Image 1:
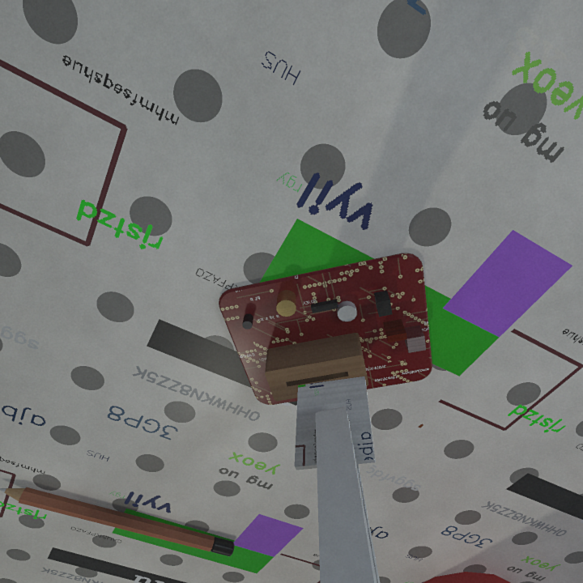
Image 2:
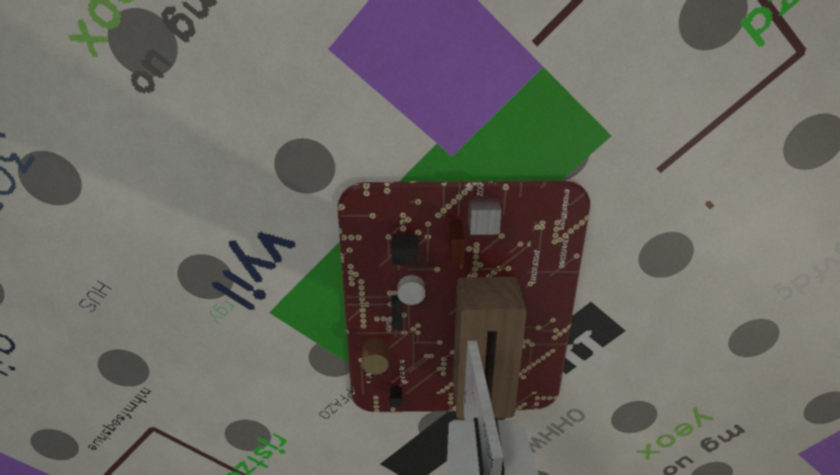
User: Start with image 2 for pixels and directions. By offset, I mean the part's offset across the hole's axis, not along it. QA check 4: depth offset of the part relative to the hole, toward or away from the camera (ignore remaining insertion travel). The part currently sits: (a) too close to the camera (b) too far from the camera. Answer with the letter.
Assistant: a

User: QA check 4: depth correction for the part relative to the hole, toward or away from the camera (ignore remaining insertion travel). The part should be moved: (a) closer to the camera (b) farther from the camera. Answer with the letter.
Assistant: b

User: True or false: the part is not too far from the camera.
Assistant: True

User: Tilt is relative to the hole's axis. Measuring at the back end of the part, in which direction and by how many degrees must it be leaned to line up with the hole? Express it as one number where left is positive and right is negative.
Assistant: +3°

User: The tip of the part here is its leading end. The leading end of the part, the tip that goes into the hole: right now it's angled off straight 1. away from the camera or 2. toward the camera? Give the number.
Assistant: 2

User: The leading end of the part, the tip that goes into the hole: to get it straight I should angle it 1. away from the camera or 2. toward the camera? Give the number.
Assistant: 1

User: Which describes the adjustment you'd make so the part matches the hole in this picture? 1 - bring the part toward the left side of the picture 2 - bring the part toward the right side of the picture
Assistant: 2
